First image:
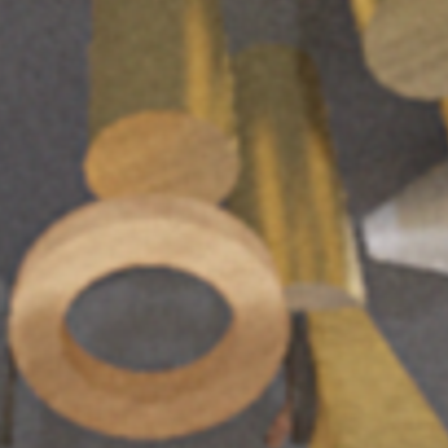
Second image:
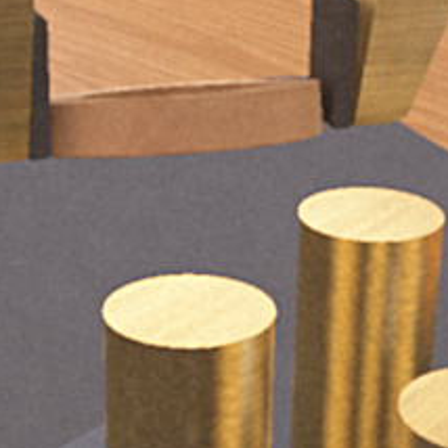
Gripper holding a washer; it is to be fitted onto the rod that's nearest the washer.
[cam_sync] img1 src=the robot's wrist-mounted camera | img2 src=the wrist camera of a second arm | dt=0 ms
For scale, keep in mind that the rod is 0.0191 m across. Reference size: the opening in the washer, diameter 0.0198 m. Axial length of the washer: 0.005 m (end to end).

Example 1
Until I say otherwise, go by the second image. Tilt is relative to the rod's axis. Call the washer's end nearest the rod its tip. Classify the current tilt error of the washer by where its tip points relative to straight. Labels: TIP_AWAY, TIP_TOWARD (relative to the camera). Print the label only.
TIP_TOWARD

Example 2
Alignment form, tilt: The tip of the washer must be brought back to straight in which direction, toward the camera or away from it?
The tip must be brought back 14° away from the camera.

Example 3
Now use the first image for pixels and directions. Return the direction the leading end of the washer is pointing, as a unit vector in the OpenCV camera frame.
[0.00, -0.41, 0.91]

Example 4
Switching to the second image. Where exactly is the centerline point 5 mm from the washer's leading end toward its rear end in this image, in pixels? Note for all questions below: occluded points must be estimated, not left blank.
(175, 94)

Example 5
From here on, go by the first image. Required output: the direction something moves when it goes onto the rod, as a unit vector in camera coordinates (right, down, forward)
[0.00, -0.63, 0.78]

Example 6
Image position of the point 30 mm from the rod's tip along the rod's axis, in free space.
(169, 364)

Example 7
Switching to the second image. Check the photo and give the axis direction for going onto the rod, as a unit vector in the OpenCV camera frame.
[-0.05, 0.92, 0.39]

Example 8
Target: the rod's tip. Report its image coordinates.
(189, 309)

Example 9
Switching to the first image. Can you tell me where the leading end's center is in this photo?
(148, 307)

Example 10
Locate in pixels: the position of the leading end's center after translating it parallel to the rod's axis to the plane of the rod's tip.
(146, 179)

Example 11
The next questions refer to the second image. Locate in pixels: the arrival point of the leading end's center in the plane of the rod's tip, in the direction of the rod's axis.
(177, 318)

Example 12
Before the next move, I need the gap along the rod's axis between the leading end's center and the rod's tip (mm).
20.6

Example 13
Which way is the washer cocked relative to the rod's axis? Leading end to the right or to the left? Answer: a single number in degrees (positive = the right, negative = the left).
5

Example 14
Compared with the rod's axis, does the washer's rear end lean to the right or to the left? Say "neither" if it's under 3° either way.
Left

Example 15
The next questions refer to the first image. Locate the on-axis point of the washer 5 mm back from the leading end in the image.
(149, 334)

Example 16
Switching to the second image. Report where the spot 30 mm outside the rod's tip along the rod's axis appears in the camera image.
(192, 49)

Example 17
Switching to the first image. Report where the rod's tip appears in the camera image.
(162, 168)

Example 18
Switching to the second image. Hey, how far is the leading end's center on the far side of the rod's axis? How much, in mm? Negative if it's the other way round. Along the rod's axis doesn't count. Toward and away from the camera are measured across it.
-2.5

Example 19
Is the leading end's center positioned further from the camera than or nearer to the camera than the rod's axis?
Nearer

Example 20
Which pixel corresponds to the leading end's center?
(179, 142)

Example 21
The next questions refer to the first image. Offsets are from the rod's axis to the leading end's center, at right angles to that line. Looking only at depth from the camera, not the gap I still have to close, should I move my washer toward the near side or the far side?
Toward the near side.
